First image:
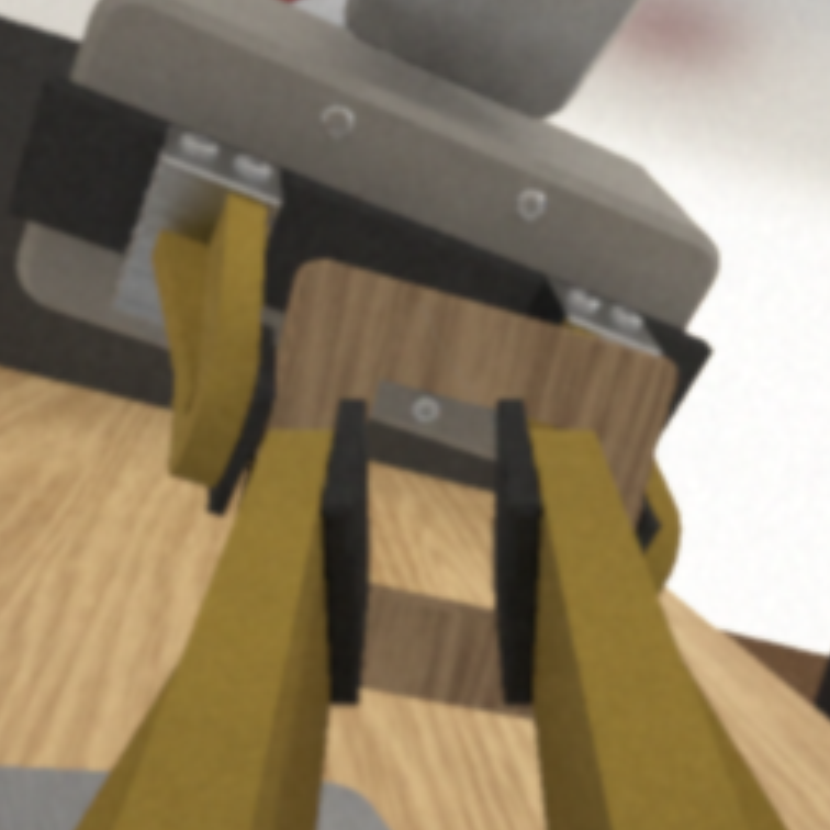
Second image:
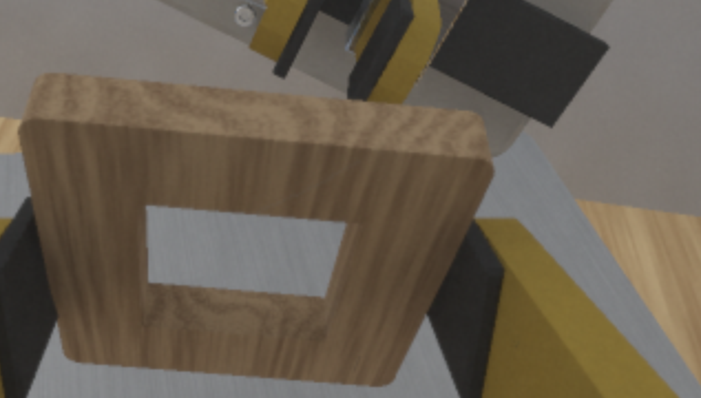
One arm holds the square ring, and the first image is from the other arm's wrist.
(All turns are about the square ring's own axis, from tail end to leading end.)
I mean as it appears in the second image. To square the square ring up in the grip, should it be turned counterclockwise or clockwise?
counterclockwise
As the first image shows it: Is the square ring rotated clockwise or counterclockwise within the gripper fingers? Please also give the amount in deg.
counterclockwise, 5°
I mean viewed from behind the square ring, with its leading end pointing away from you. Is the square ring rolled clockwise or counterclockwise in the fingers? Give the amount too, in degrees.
clockwise, 5°
